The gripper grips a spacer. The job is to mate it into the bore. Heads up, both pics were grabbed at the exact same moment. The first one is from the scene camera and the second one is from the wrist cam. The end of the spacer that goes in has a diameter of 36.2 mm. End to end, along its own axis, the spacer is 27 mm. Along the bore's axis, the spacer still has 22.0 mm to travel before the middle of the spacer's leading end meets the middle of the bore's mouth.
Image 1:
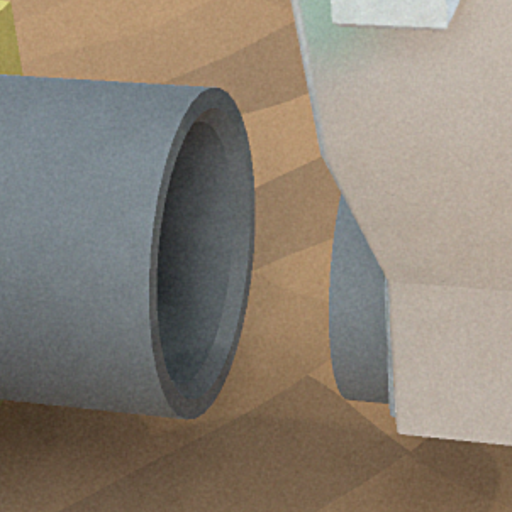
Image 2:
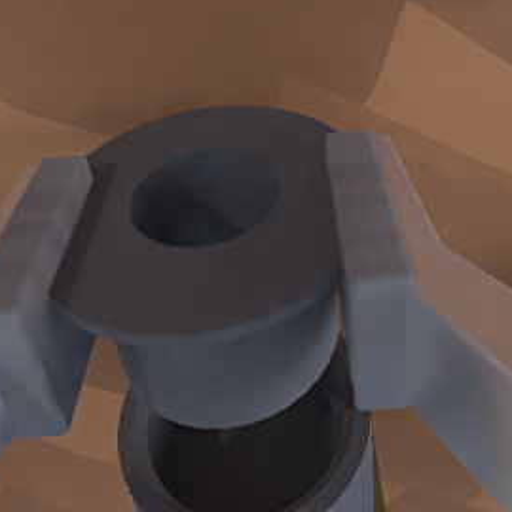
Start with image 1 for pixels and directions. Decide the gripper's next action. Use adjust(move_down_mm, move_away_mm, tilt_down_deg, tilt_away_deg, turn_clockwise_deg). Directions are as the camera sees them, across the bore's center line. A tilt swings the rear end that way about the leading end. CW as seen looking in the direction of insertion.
adjust(-0.1, 0.2, 0, 0, 0)
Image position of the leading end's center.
(360,267)
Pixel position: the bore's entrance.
(207,253)
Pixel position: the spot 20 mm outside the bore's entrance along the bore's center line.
(346,265)
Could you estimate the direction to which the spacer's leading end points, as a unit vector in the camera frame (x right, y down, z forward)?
[-0.97, -0.08, 0.22]
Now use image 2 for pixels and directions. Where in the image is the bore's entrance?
(244,402)
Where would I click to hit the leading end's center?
(230,321)
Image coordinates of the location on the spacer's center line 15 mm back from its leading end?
(217,255)
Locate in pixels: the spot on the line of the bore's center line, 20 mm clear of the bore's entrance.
(230,329)
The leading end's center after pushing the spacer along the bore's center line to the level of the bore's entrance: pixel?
(245,402)
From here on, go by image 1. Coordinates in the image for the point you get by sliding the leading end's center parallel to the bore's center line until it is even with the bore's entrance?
(206,254)
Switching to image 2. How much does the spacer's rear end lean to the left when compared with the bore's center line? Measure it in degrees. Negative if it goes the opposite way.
0
